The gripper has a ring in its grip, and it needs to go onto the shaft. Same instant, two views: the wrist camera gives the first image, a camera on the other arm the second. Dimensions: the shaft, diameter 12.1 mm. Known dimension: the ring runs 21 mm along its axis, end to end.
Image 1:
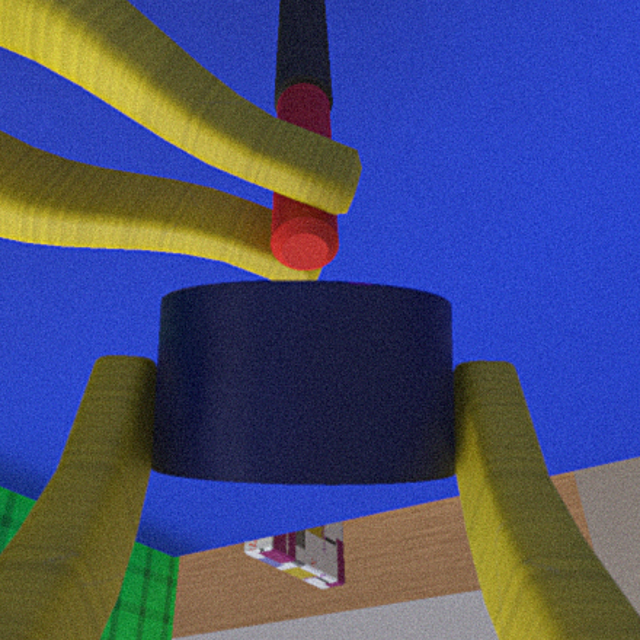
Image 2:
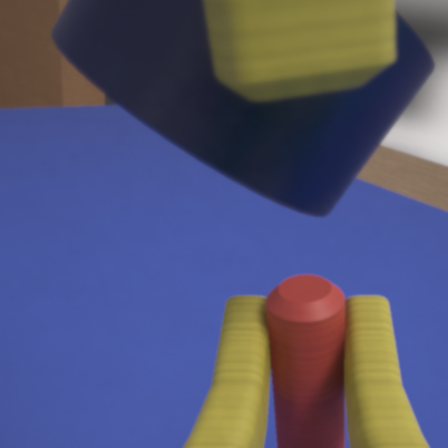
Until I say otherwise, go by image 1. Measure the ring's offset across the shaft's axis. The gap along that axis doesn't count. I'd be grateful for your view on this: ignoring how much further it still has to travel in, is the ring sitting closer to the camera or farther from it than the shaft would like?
closer

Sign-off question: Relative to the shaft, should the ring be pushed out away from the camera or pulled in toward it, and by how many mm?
Out away from the camera, 12.3 mm

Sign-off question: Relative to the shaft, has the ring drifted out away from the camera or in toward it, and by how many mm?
In toward the camera, 12.3 mm

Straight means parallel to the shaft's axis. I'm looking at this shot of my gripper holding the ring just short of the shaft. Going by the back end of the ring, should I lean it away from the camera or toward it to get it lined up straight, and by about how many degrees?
Toward the camera, 38°

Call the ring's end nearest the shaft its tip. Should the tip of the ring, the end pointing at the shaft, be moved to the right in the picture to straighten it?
No

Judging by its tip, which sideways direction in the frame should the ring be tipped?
Left
